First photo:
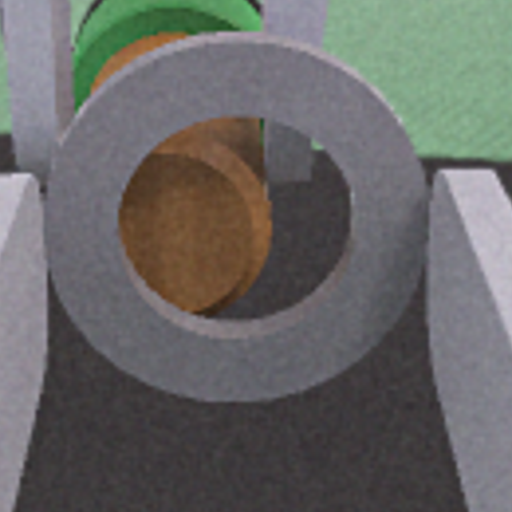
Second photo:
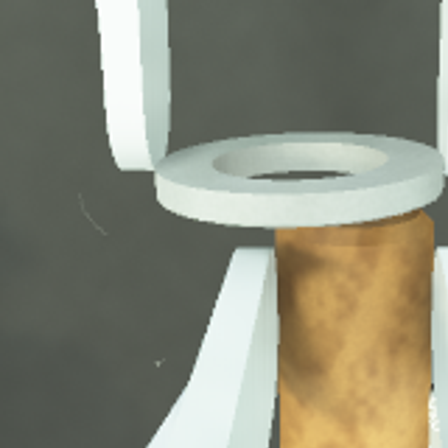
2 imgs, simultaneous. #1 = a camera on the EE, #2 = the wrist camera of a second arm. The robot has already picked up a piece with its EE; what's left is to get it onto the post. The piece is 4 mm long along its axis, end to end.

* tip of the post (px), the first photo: [165, 236]
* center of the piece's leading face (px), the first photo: [235, 215]
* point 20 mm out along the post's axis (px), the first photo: [160, 314]
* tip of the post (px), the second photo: [354, 210]
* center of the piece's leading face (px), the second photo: [301, 190]
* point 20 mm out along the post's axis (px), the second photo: [354, 68]
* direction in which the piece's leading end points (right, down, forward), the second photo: [0.02, 0.95, 0.32]
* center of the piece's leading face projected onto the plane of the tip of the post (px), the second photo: [301, 217]
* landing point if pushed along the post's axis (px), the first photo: [234, 202]

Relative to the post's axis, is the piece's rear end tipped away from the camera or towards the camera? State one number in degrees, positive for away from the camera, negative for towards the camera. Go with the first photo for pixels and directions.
0

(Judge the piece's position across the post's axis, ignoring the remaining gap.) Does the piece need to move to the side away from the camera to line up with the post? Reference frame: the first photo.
Yes

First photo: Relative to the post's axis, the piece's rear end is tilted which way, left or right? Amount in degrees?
1° right

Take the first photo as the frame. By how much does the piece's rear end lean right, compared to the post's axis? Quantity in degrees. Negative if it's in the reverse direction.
1

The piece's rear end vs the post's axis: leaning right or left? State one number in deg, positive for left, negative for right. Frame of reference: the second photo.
1

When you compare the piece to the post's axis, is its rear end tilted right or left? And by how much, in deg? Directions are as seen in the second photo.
1° left
